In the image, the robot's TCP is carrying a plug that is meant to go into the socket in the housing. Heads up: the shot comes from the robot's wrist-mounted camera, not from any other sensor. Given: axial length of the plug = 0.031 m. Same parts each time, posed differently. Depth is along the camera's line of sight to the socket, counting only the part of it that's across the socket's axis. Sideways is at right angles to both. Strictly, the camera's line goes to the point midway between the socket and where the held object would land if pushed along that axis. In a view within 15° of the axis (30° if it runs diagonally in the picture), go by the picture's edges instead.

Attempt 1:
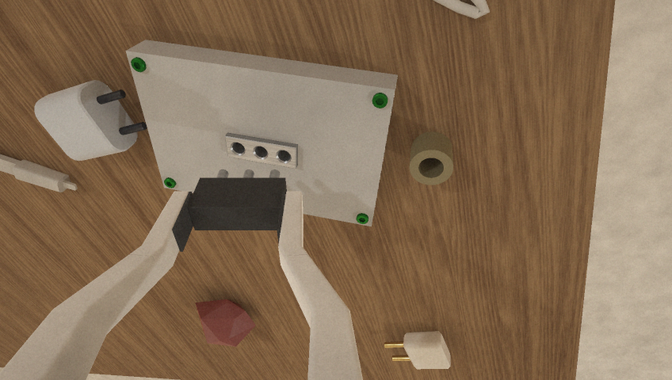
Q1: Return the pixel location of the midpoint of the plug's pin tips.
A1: [249, 173]
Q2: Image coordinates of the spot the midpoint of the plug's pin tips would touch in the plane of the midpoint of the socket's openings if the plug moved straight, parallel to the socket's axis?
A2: [261, 153]

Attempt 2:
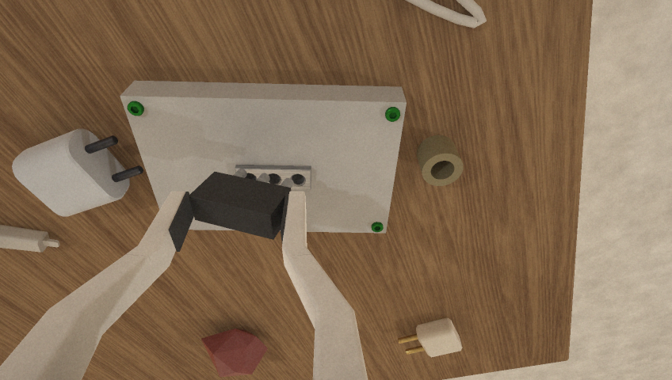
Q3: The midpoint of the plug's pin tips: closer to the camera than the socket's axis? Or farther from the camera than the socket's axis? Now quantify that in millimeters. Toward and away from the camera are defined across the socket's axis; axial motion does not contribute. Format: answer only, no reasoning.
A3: Closer, 6.9 mm
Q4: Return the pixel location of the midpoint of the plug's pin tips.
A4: [265, 177]
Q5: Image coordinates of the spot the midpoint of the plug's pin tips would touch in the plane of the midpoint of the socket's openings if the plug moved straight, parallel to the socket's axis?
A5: [267, 167]

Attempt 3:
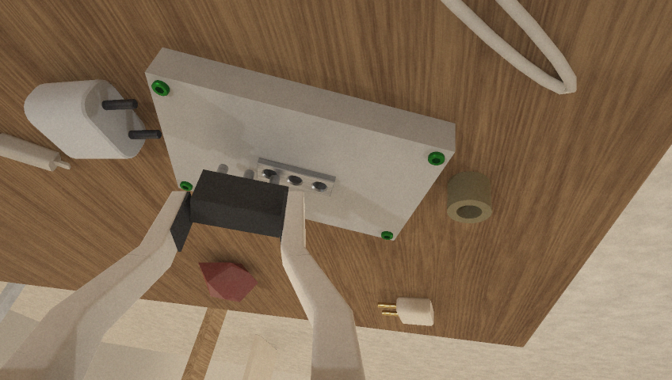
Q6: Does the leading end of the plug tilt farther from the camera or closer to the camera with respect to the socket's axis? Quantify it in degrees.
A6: Farther, 18 degrees
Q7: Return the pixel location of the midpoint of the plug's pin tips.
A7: [249, 173]
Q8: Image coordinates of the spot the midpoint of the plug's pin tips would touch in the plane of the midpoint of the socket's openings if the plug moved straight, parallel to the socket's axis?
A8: [250, 169]

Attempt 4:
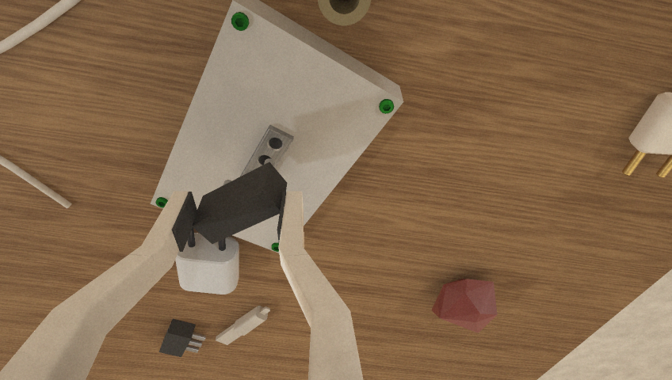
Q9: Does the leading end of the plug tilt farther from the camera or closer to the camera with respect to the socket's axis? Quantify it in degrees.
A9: Farther, 2 degrees
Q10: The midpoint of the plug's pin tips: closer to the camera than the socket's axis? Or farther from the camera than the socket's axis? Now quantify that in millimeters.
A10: Closer, 0.3 mm
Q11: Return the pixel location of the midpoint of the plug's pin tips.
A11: [248, 173]
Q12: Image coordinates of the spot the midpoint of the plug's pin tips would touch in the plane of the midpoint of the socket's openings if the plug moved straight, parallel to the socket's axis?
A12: [253, 157]

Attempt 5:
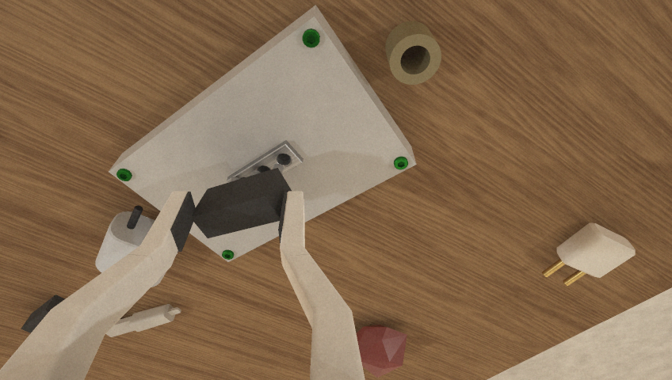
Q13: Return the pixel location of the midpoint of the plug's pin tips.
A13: [256, 174]
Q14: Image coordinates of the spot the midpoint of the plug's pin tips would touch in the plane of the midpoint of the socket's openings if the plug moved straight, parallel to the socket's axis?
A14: [257, 171]
